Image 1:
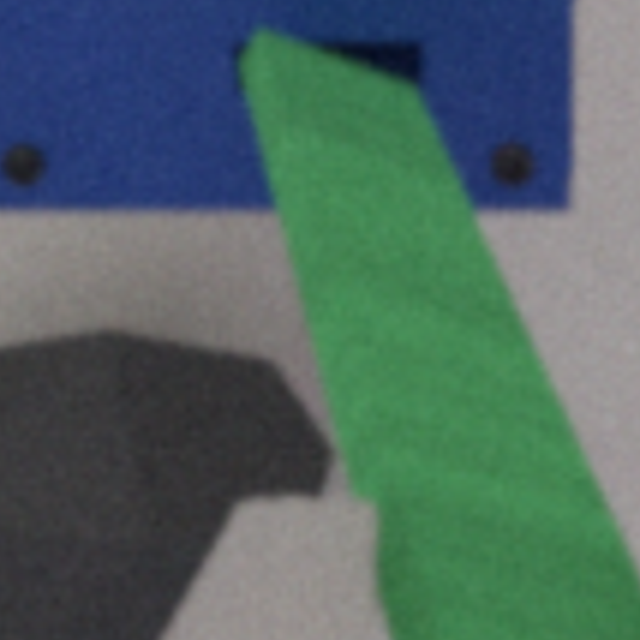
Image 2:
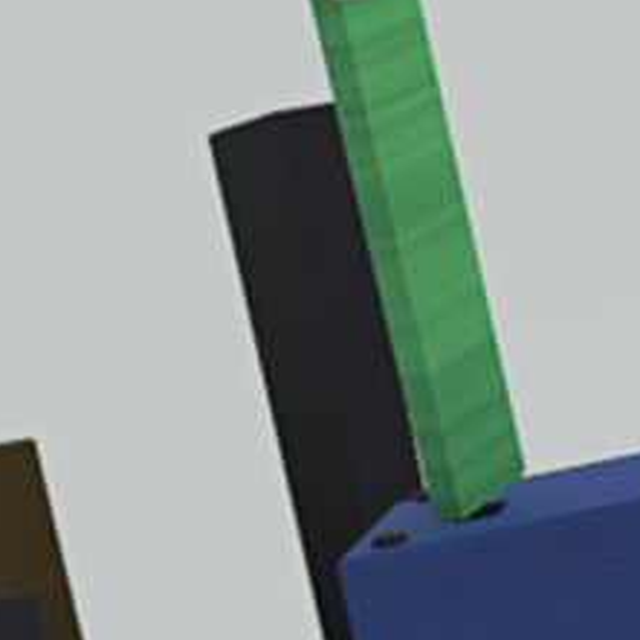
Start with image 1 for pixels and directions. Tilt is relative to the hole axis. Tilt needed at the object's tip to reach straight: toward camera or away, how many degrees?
Toward, 2°
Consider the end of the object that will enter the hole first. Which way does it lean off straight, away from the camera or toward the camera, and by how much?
Away from the camera, 2°
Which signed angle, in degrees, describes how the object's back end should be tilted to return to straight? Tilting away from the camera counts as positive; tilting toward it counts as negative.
+2°
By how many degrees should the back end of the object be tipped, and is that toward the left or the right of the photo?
12°, toward the left.
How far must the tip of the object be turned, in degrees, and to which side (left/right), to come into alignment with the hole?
12 degrees, right
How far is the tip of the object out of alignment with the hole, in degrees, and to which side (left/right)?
12 degrees, left
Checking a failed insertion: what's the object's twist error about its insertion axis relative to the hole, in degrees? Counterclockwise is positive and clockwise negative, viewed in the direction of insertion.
-28°
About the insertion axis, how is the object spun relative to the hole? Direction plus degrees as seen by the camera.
CW 28°
